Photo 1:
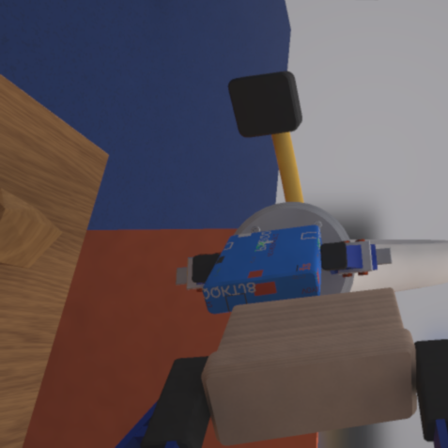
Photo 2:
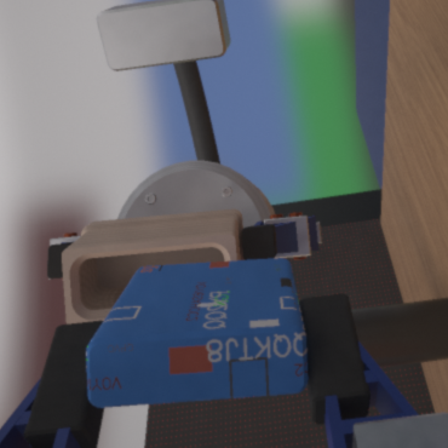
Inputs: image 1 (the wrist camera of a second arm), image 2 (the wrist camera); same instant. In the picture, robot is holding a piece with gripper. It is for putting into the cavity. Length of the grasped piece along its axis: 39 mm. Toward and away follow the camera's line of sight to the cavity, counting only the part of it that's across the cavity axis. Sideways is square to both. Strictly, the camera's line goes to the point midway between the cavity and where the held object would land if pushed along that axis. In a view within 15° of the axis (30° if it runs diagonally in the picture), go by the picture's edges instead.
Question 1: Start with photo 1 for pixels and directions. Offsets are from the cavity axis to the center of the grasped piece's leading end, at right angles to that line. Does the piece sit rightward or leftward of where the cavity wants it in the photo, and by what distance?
Leftward, 20.9 mm
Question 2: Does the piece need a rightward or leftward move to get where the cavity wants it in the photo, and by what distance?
Rightward, 20.9 mm
